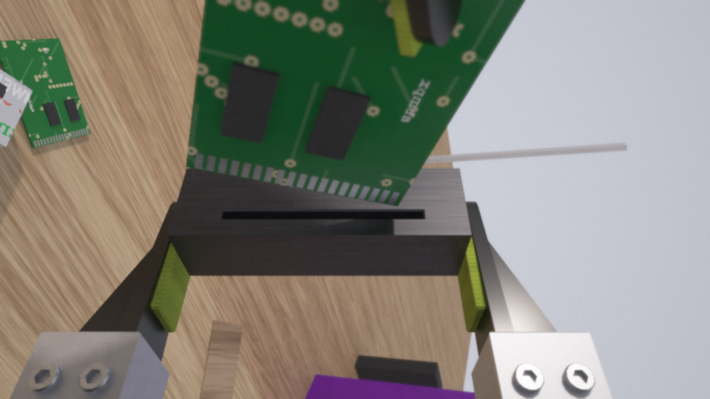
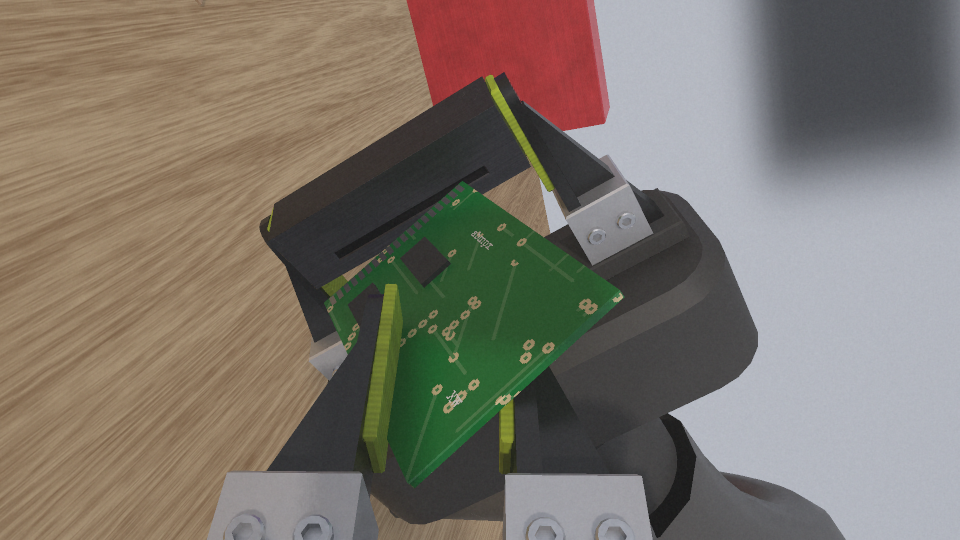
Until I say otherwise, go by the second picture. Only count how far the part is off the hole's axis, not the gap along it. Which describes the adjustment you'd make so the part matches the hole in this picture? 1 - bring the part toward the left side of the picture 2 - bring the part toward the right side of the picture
2
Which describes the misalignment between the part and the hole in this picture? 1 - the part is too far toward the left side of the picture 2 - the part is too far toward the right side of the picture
1
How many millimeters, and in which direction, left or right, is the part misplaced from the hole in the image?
3.8 mm, left
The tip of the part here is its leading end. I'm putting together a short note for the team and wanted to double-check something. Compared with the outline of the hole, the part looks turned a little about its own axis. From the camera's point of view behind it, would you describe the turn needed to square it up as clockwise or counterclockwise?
Clockwise
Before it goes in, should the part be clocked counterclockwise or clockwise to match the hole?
clockwise
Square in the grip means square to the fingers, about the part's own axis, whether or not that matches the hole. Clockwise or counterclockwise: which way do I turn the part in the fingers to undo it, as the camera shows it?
clockwise
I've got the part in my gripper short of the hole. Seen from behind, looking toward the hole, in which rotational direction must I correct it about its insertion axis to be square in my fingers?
Clockwise
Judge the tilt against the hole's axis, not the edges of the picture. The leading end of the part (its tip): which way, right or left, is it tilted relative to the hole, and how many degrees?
Left, 15°
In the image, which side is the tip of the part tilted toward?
Left
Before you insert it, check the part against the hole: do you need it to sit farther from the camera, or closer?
Closer
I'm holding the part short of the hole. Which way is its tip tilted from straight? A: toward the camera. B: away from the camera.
B
